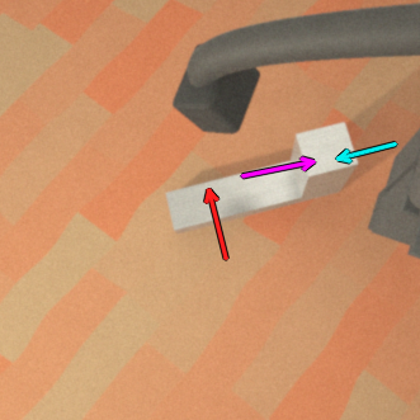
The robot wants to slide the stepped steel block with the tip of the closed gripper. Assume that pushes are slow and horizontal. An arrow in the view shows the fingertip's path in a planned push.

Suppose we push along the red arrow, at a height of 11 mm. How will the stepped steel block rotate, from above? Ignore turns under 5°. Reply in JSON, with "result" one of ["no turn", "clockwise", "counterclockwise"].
{"result": "clockwise"}

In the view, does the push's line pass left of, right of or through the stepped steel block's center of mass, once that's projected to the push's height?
Left of it

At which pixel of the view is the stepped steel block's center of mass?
(283, 179)

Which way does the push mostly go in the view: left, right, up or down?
up

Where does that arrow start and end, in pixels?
From (226, 258) to (209, 190)
